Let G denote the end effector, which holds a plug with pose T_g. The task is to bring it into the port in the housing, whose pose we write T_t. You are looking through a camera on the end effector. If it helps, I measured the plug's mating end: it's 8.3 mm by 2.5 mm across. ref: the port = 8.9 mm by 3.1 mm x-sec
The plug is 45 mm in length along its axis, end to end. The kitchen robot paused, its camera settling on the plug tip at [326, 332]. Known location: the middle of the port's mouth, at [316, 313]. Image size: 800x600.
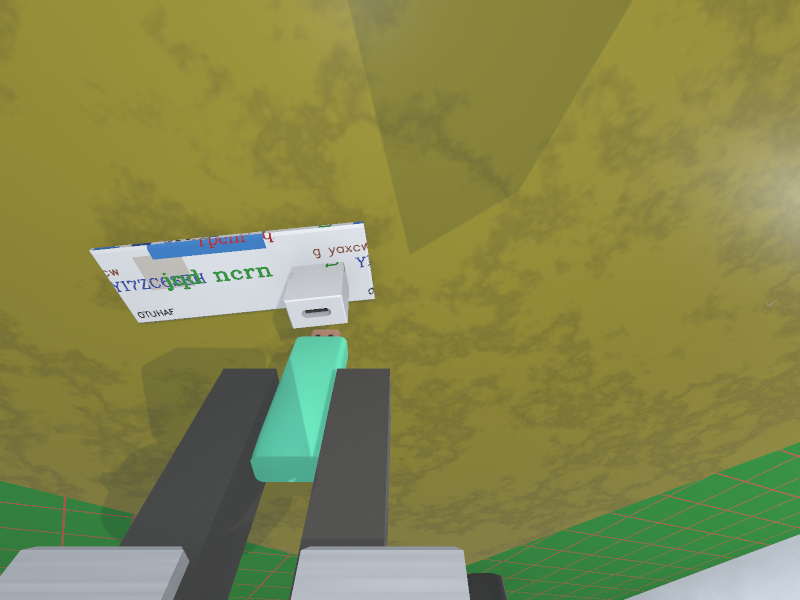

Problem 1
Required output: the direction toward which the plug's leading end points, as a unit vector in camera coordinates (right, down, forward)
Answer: [0.00, -0.51, 0.86]
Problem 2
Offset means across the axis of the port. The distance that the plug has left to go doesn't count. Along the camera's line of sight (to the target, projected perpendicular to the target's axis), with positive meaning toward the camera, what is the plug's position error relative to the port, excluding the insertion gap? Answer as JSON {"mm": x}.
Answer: {"mm": -1.3}
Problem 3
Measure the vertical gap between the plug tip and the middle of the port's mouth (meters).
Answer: 0.0066 m
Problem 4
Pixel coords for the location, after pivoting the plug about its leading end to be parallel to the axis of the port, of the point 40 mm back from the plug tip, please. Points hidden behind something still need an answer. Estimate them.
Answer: [313, 462]
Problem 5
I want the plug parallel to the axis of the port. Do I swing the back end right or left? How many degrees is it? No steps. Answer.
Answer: right, 6 degrees
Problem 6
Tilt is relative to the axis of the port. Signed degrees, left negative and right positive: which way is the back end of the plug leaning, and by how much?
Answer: -6°
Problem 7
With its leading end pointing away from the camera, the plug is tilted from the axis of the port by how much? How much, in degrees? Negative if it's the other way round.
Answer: 8
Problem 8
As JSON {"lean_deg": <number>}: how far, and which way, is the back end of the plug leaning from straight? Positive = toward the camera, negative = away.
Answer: {"lean_deg": 8}
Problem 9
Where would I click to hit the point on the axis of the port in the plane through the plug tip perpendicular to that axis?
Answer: [314, 328]
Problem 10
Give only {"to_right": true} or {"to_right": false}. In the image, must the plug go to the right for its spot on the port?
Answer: {"to_right": false}
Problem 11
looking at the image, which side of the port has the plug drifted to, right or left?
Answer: right
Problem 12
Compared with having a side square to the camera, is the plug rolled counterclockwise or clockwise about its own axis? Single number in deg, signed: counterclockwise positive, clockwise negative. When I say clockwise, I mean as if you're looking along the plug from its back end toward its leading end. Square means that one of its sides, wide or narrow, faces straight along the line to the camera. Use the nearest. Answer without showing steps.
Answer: 18
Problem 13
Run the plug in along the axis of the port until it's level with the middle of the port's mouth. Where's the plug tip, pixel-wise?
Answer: [328, 317]
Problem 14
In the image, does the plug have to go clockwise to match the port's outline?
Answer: No.
